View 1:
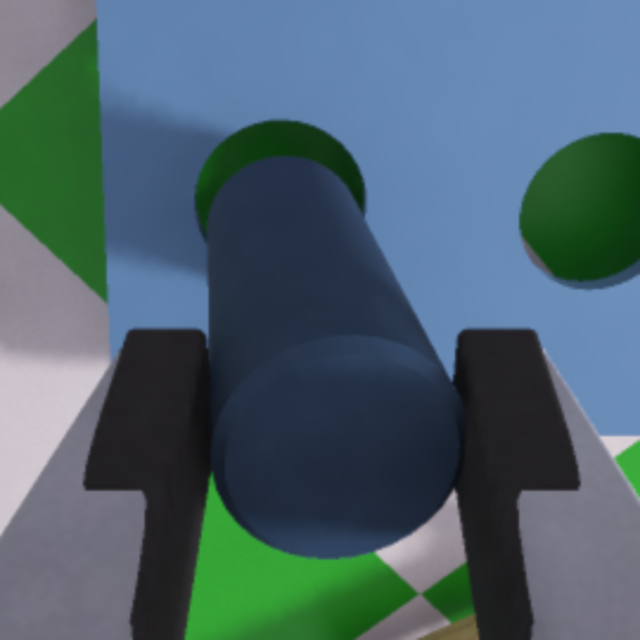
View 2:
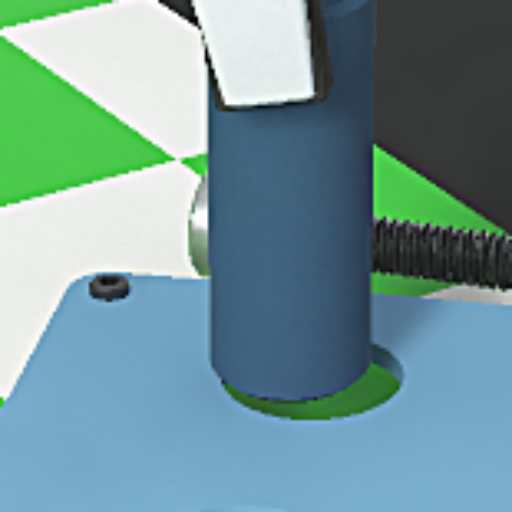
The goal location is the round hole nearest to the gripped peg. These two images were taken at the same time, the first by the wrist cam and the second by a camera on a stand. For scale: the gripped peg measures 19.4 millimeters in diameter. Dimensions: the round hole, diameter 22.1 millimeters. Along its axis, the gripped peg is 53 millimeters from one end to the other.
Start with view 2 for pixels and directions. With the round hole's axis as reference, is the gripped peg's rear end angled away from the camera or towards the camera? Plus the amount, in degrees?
3 deg towards
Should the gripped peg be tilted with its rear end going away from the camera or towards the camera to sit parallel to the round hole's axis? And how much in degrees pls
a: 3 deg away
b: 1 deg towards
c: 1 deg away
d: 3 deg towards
a
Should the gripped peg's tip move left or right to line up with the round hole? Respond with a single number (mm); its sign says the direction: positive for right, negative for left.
+2.6
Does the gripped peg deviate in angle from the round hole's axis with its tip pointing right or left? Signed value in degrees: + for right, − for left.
0
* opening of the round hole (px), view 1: [281, 204]
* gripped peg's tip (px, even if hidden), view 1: [283, 227]
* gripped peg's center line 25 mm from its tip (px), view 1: [304, 307]
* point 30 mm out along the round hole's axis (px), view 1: [290, 301]
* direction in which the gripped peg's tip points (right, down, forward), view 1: [-0.13, -0.36, 0.92]
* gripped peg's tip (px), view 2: [290, 364]
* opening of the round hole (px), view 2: [312, 375]
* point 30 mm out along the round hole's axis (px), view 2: [310, 155]
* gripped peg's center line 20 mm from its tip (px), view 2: [290, 222]
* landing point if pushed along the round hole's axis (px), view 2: [291, 374]
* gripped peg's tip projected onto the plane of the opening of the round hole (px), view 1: [283, 223]
